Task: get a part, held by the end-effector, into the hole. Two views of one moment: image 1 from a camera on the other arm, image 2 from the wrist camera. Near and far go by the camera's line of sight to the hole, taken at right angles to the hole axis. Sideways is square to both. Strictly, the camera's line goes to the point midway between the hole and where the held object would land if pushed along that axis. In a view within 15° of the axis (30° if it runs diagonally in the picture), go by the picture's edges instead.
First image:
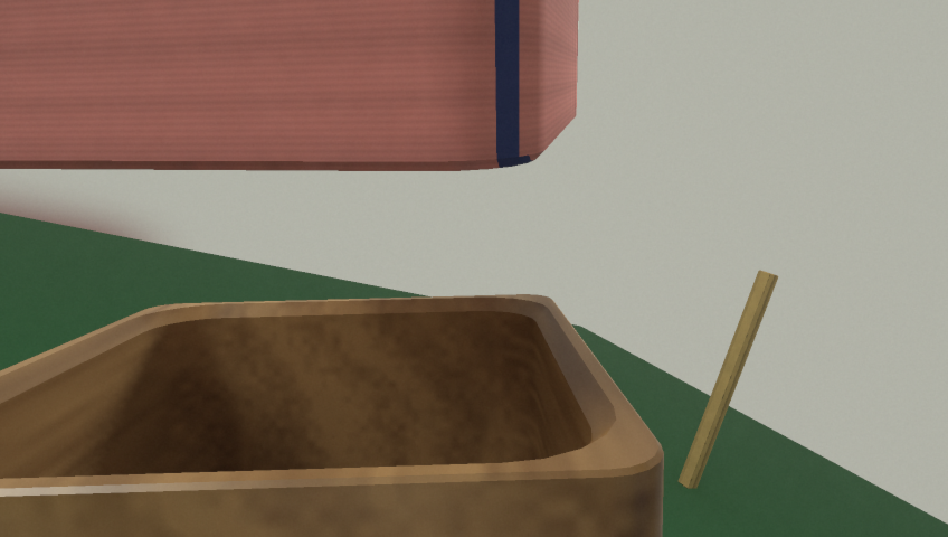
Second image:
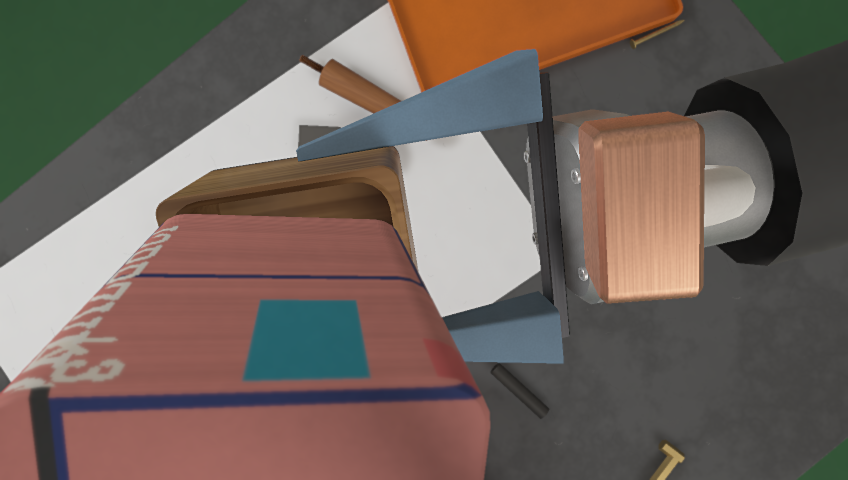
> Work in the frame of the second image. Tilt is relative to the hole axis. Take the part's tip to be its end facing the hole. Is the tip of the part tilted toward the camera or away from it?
away
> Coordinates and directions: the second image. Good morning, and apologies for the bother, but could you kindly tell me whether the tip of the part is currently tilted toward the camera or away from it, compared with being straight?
Away
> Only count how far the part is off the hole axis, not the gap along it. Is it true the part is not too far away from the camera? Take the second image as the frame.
Yes
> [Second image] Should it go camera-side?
No.
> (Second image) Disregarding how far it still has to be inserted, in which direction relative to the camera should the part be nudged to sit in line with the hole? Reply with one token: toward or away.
away
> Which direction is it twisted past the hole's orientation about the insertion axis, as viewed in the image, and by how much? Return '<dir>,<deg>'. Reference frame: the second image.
clockwise,13
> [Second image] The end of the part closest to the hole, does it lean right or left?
It leans left.
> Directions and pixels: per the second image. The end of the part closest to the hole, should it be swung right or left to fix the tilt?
It should be swung right.
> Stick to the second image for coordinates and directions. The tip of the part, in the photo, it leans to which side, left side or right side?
left
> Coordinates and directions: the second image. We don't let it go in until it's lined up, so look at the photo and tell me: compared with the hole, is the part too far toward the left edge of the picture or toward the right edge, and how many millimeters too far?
Toward the left edge, 1.0 mm
